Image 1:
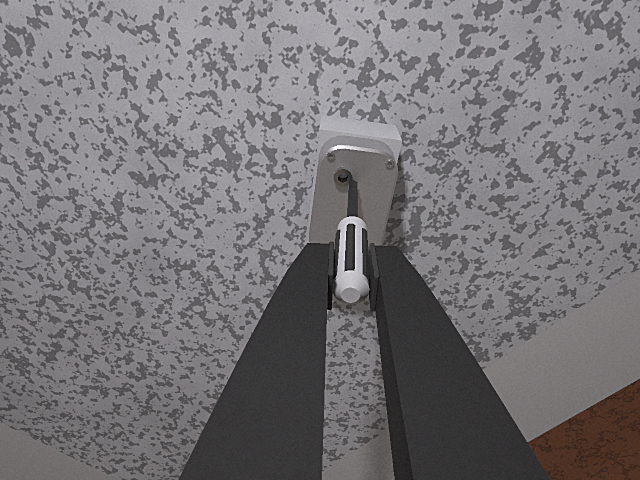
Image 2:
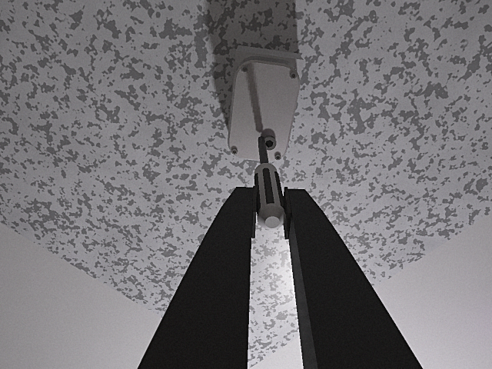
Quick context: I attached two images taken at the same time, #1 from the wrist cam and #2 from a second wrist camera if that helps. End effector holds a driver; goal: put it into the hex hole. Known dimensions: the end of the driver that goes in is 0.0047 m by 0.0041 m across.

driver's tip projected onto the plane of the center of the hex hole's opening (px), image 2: (261, 139)
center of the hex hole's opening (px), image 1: (342, 177)
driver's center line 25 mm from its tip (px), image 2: (263, 155)
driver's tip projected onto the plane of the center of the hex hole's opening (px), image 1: (353, 184)
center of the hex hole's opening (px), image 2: (269, 143)
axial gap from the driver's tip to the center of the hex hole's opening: 0.2 mm
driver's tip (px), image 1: (353, 184)
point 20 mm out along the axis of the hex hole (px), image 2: (270, 156)
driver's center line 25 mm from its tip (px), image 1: (352, 205)
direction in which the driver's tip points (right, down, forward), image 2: [-0.01, -0.48, 0.88]

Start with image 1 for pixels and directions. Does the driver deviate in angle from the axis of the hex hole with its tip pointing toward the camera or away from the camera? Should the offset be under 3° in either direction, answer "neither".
neither
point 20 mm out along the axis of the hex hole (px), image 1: (343, 194)
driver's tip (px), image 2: (261, 139)

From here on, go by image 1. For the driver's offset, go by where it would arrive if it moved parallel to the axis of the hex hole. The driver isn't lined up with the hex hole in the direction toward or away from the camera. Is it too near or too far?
Too far

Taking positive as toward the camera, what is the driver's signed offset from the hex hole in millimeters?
-3.6 mm

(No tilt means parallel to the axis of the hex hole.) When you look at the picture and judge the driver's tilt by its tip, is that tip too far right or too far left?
The tip is too far right.

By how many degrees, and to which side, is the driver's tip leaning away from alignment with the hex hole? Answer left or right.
2 degrees, right

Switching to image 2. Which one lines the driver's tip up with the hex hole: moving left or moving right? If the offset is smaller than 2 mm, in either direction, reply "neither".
right
